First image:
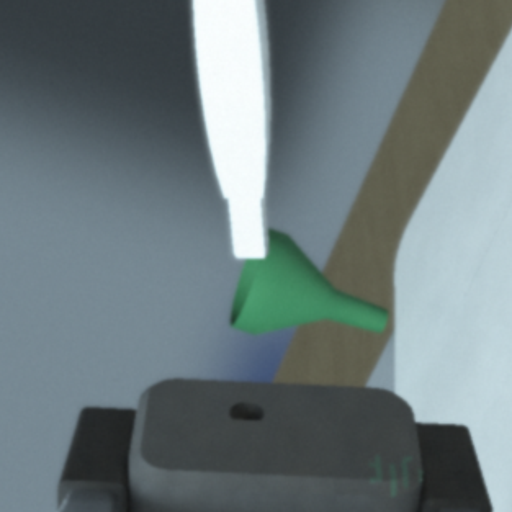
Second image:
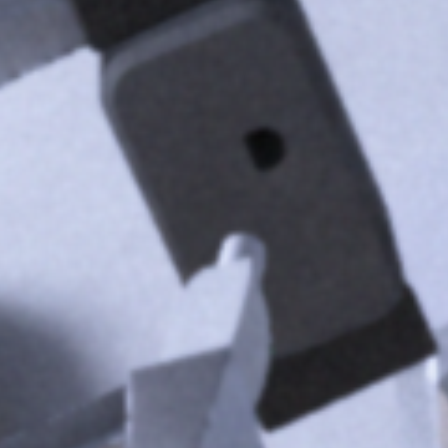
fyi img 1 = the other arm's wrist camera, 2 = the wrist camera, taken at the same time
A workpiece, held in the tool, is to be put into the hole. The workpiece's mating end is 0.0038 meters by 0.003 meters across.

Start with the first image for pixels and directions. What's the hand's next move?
Swing the workpiece's tail end 6.4° right and 5.1° farther from the camera, pivoting on its leading end. Turn it 5.5° counterclockwise, as seen from its tail end. Move the workpiece 3 mm farther from the camera. Then push it straight in.
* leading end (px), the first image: (251,252)
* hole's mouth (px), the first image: (246,413)
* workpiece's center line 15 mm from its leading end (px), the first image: (241,134)
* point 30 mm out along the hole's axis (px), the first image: (256,198)
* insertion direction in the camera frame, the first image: [-0.03, 0.85, 0.52]
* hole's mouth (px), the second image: (262,149)
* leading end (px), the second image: (243,254)
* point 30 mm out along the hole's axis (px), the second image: (279,267)
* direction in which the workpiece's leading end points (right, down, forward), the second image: [0.14, -0.29, 0.95]
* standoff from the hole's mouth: 25 mm
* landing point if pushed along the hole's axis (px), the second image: (232,158)
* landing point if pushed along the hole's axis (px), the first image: (243,428)
